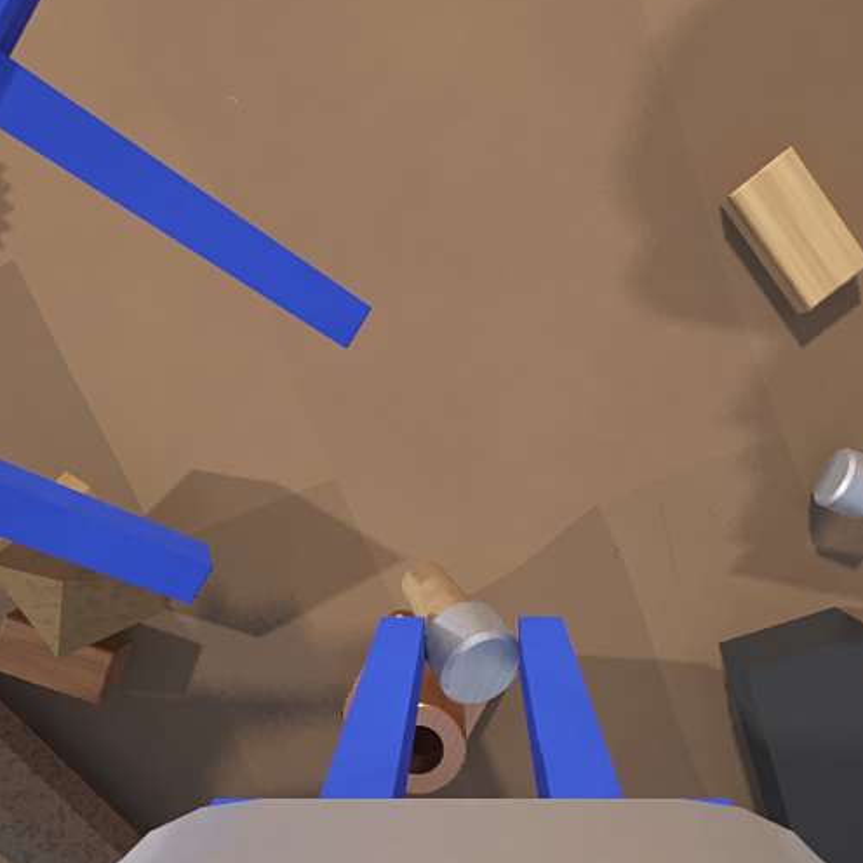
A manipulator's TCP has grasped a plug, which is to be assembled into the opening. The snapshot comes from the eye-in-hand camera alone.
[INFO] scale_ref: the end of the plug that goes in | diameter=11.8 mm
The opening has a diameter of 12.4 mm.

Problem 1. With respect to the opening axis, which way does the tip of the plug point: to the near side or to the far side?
near side
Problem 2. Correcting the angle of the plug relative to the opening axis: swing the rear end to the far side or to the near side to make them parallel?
near side
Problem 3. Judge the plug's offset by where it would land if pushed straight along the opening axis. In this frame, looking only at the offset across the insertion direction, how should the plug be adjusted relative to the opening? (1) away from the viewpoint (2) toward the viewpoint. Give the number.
1
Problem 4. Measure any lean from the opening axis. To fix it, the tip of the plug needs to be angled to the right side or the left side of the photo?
It needs to be angled to the right side.
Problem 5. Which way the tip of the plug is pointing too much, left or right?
It points too much to the left.
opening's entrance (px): [417, 750]
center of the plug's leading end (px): [423, 581]
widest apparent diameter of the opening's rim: 53 px
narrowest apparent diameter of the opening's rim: 49 px
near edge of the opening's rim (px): [421, 725]
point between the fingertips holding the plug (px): [471, 638]
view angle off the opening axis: 27.7 deg
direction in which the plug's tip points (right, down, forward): [-0.41, -0.43, 0.81]
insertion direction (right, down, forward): [-0.01, -0.15, 0.99]
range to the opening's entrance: 17.9 cm
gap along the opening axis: 4.1 mm
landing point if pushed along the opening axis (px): [424, 576]
